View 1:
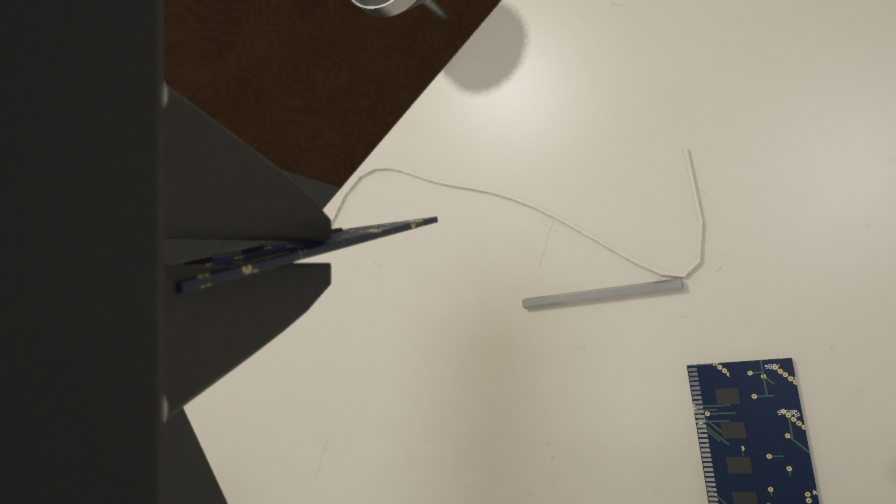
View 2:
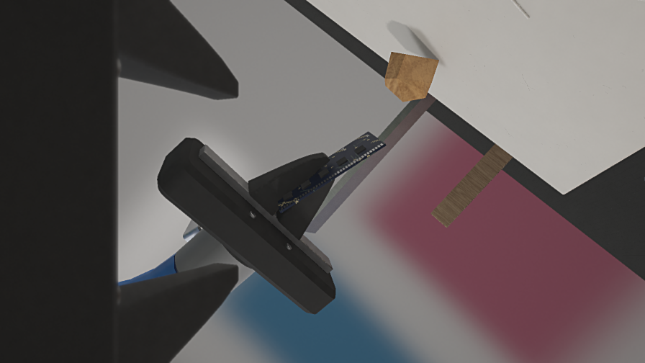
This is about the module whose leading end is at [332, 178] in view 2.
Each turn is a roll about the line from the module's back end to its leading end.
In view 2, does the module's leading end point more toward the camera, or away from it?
Toward
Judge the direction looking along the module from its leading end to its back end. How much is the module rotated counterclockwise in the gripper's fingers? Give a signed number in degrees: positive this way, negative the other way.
-10
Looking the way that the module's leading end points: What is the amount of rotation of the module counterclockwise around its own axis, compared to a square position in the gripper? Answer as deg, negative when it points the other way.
10
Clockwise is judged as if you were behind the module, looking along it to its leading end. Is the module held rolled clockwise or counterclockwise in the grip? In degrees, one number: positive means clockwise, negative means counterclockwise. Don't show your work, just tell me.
-10
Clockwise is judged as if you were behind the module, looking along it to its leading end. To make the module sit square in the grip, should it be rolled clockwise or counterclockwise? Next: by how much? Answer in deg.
Clockwise, 10 degrees
